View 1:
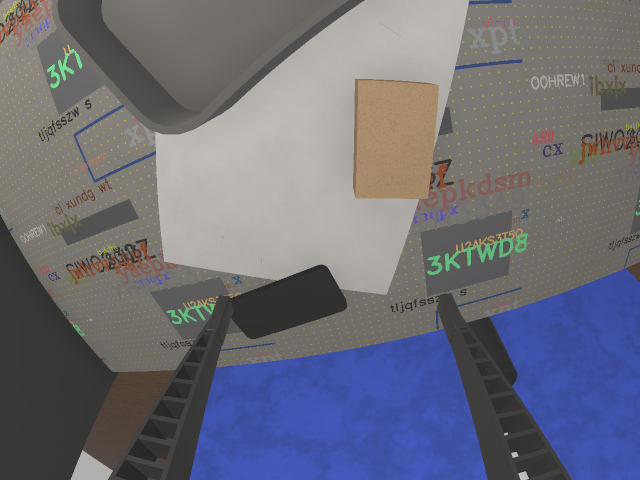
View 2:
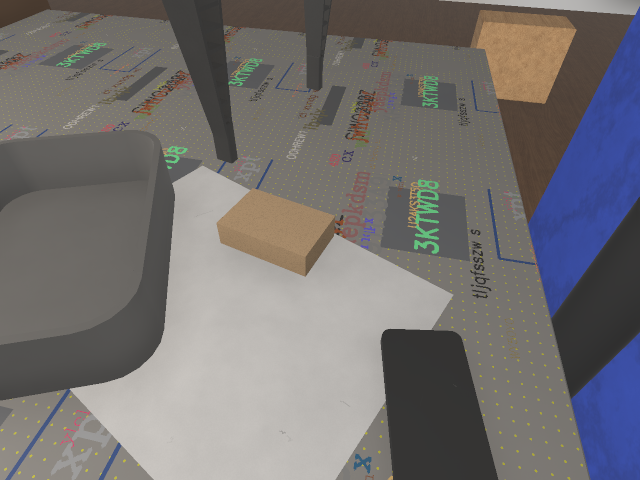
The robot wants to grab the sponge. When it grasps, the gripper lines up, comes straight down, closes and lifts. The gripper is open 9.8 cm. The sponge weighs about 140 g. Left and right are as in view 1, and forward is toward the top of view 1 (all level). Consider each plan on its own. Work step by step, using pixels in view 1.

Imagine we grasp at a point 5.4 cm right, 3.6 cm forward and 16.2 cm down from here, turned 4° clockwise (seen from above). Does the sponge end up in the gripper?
Open fingertips: [337, 138] and [445, 148]
Their height above the table: 0.6 cm
Way in: clear.
The fingers overlap it by 2.1 cm from their tips.
Width at the pads: 6.8 cm
Once gripped, the pads press on it about 10° from head-on.
Weight: about 140 g
Center of mass: [393, 138], 0.5 cm horizontally from the middle of where it's gripped
The pads can hold that.
Answer: Yes.

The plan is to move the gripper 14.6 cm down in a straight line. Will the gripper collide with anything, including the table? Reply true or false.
Path of the gripper's tip: [336, 304] to [331, 186]
Height above the table: 16.8 cm to 2.2 cm
After 14.1 cm, a finger hits the sponge at [390, 194].
Answer: true

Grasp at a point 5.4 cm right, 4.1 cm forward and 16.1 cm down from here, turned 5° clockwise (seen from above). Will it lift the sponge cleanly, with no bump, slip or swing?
Open fingertips: [337, 132] and [447, 144]
Their height above the table: 0.7 cm
Way in: clear.
The fingers overlap it by 2.0 cm from their tips.
They meet a corner or a slope.
That's too steep for friction to hold.
Answer: No
